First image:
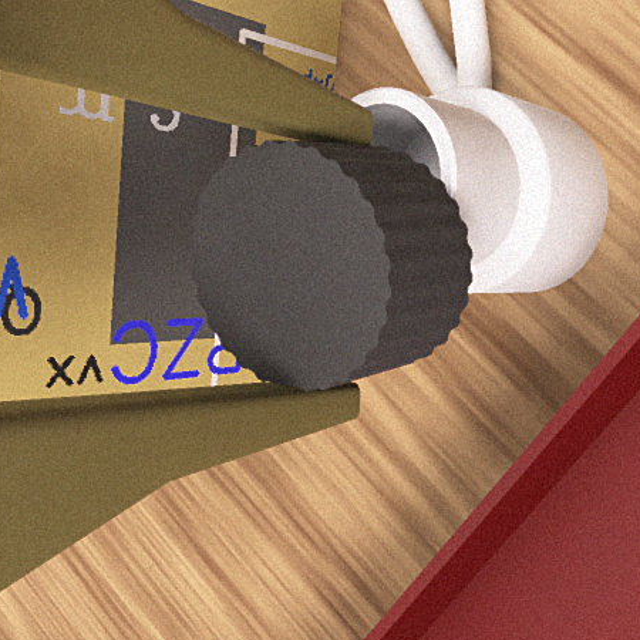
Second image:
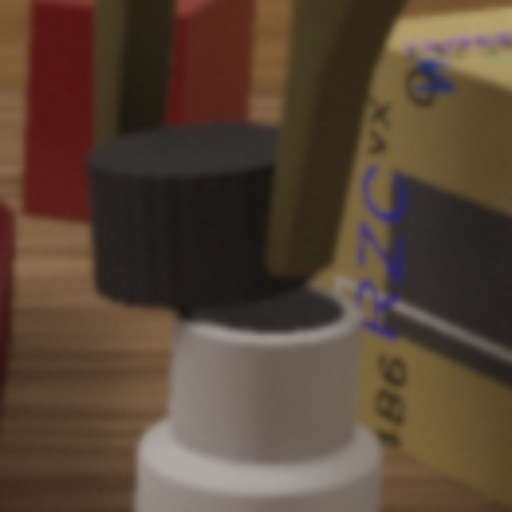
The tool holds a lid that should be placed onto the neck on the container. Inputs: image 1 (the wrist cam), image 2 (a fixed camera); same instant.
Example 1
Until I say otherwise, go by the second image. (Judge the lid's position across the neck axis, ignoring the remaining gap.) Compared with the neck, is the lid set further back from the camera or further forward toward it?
Further back
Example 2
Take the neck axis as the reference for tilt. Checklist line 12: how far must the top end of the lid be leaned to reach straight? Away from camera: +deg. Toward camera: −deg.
-2°
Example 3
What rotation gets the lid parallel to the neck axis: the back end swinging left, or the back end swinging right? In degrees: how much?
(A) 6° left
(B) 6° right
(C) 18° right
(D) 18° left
B
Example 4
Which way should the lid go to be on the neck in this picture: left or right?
right
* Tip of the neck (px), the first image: [381, 178]
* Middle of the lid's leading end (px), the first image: [378, 258]
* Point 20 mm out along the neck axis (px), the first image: [282, 163]
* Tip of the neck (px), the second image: [269, 309]
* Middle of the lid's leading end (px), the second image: [208, 277]
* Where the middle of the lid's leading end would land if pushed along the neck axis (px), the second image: [207, 290]
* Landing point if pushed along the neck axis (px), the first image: [386, 258]
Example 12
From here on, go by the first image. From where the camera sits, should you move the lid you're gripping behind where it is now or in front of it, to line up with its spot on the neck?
Behind
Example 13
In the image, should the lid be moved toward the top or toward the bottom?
Top
